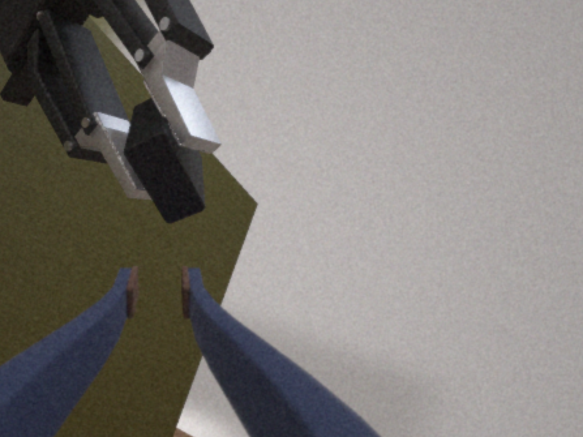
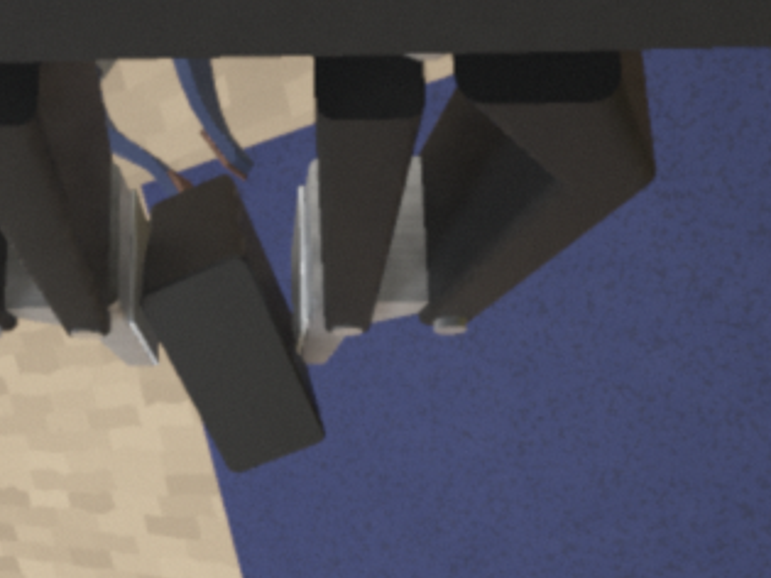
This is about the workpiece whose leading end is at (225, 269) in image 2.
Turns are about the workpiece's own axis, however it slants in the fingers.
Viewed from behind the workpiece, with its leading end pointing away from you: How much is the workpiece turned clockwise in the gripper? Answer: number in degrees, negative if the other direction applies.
-22

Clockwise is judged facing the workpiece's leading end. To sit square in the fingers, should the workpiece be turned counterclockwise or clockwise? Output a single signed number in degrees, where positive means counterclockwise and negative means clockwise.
22
